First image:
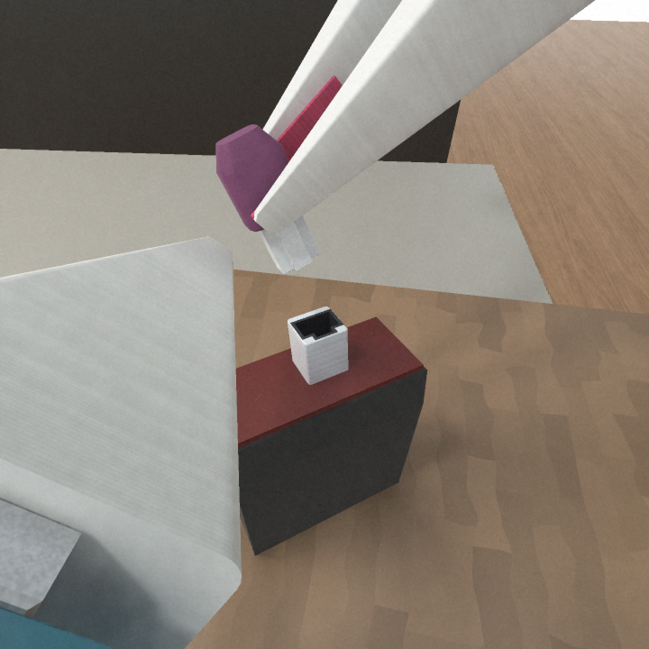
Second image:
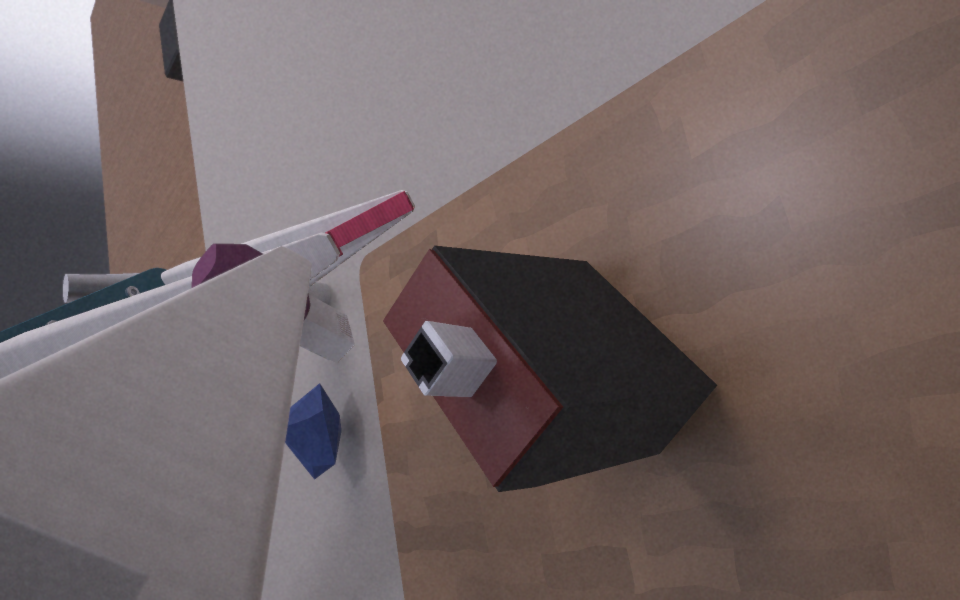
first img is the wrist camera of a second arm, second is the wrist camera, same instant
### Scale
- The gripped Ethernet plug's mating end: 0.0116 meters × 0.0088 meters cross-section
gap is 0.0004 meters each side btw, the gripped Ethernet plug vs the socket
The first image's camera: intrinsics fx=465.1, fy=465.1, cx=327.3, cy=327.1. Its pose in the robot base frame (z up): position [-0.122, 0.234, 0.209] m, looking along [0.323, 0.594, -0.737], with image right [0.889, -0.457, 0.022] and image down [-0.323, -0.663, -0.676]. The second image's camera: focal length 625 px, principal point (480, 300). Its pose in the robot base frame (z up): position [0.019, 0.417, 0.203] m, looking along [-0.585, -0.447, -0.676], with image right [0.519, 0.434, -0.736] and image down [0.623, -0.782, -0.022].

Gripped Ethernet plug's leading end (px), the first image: (298, 261)
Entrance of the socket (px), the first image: (316, 323)
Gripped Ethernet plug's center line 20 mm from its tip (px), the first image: (267, 197)
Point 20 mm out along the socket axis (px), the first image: (312, 270)
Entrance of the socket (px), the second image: (425, 357)
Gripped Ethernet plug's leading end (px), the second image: (342, 339)
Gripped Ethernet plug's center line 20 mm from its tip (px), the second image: (272, 301)
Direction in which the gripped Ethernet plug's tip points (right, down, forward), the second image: [0.65, 0.45, 0.61]
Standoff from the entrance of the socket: 2.46 cm
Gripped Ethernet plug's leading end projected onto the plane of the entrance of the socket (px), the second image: (417, 347)
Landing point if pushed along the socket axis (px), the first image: (305, 328)
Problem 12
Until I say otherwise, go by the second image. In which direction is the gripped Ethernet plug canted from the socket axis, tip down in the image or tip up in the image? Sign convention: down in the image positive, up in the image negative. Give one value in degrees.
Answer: 18.6
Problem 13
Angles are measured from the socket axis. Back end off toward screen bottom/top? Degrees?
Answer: Toward screen top, 18.6°
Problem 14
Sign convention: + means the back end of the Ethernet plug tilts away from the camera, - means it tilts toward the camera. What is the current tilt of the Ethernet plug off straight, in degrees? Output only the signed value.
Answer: +5.2
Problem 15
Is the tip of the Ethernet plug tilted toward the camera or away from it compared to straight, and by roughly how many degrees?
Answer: Toward the camera, 5.2°
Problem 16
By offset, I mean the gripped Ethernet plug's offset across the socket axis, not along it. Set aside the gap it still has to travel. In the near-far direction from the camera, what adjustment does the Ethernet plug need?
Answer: Move it nearer the camera.
